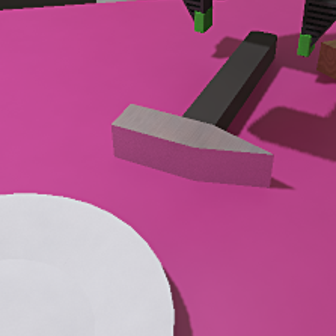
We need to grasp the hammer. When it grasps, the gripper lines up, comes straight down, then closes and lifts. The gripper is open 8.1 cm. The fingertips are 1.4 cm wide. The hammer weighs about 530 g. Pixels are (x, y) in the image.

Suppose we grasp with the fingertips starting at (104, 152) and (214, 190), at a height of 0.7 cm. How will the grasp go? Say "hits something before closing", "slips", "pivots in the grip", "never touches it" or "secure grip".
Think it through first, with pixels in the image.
Way in: clear.
The fingers overlap it by 2.0 cm from their tips.
They meet a corner or a slope.
That's too steep for friction to hold.
Answer: slips
